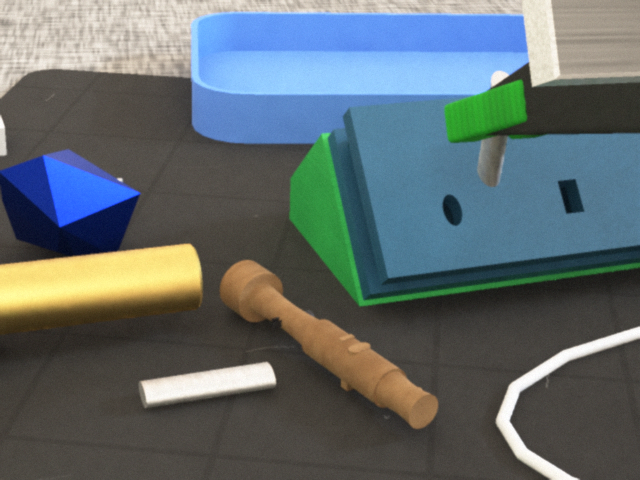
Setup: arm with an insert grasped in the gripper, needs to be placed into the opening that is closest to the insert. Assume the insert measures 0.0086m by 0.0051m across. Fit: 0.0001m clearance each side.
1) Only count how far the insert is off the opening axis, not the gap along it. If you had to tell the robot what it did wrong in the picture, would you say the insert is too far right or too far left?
I'd say it's too far left.
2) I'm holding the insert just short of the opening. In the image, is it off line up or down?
down
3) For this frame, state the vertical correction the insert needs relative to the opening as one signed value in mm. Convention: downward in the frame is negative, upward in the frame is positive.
+0.8 mm
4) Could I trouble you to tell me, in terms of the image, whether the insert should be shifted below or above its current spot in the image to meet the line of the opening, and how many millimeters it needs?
Above, 0.8 mm
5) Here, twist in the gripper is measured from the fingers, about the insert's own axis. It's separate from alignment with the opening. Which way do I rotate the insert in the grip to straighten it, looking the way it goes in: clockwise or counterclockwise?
counterclockwise
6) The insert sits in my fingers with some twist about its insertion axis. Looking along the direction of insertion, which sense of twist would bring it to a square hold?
Counterclockwise
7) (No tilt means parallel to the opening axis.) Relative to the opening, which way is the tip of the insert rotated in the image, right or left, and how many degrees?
Right, 15 degrees
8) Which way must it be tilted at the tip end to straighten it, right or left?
left
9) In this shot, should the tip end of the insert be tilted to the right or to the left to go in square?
It should be tilted to the left.
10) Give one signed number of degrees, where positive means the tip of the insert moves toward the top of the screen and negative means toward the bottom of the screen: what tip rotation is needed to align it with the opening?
18
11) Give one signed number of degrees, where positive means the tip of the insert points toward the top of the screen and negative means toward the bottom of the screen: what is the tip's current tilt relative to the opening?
-18
